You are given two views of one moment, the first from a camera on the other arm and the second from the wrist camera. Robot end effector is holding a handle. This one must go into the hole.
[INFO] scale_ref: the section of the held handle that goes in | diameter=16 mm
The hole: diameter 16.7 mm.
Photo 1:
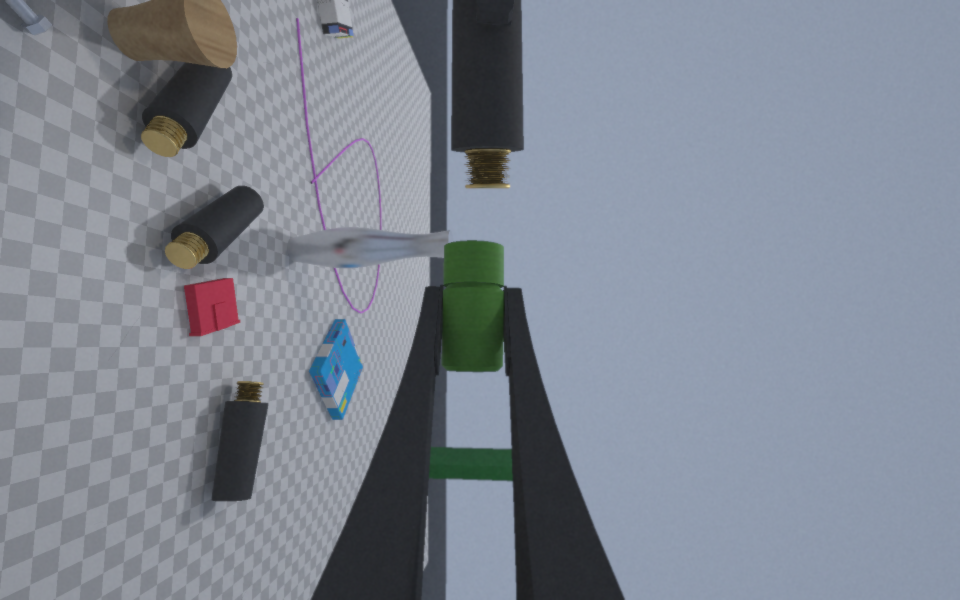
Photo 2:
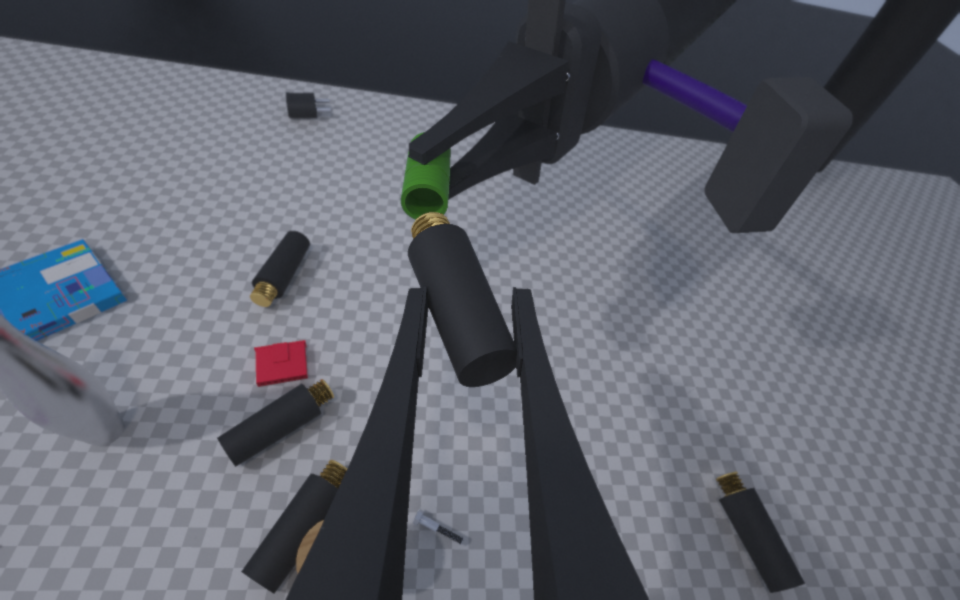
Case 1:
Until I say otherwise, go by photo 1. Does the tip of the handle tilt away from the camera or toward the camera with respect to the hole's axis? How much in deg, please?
away, 19.5°

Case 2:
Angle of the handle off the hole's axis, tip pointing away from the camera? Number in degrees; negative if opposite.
19.5

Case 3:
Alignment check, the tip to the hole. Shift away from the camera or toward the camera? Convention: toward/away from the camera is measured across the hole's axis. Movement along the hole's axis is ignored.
away

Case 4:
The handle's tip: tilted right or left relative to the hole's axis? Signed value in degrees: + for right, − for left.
1.1

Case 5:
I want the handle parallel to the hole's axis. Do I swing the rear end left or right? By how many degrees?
right, 1.1°
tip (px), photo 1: [487, 188]
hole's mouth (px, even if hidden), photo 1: [474, 247]
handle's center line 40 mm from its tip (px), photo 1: [487, 59]
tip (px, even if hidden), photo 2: [429, 226]
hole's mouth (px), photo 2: [424, 203]
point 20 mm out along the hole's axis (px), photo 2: [421, 235]
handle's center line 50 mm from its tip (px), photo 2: [471, 325]
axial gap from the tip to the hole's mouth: 19.6 mm
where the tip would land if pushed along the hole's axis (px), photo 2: [432, 195]
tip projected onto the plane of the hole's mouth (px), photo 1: [486, 245]

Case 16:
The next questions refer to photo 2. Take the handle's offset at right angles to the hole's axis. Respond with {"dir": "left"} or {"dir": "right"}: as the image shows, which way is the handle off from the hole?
{"dir": "right"}
